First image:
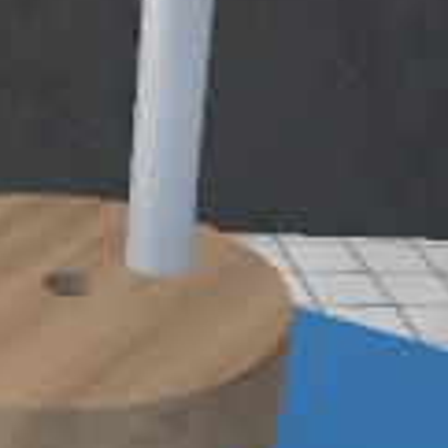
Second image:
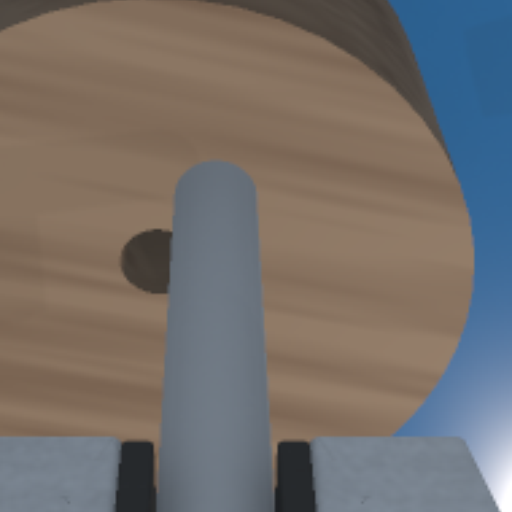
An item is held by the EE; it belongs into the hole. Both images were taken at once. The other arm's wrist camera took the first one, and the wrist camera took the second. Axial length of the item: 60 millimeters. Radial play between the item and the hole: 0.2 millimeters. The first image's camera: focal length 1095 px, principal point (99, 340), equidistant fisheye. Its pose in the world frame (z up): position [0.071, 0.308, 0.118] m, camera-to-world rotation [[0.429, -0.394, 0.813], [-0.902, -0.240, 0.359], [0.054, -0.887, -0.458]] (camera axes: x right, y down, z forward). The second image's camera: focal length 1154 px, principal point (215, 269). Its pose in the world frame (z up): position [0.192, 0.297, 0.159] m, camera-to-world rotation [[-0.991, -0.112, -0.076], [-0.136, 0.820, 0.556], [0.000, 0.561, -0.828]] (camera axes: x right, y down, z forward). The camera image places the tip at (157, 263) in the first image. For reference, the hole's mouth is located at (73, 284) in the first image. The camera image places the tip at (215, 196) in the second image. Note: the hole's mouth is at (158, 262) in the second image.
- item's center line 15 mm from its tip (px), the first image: (166, 144)
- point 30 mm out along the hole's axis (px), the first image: (84, 58)
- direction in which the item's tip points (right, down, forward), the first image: [-0.05, 0.89, 0.46]
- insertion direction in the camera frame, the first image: [-0.05, 0.89, 0.46]
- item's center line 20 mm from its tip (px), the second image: (215, 325)
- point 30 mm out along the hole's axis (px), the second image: (144, 462)
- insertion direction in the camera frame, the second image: [0.00, -0.56, 0.83]
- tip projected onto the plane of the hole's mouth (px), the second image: (215, 158)
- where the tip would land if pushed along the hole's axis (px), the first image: (152, 319)
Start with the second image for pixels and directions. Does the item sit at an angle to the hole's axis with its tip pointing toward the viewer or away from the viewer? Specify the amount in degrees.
0°
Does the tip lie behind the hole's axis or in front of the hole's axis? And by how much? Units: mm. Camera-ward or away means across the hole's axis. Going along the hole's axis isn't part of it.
in front, 12.6 mm
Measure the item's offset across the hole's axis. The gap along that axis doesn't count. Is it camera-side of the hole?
Yes.
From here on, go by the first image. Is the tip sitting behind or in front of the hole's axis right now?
in front
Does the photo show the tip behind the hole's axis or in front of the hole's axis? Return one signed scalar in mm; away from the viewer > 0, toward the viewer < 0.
-9.0
